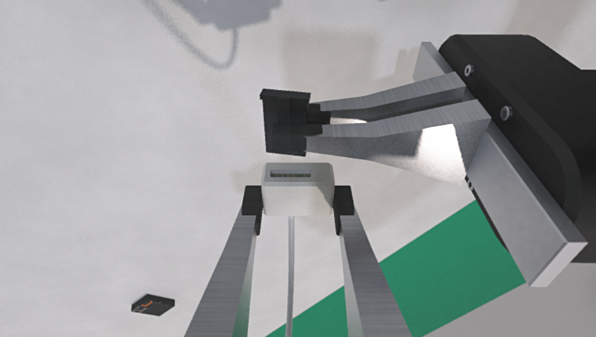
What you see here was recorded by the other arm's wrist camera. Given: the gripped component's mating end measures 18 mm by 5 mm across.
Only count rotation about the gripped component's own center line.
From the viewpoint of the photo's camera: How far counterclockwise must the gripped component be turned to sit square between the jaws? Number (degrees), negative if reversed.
9.8
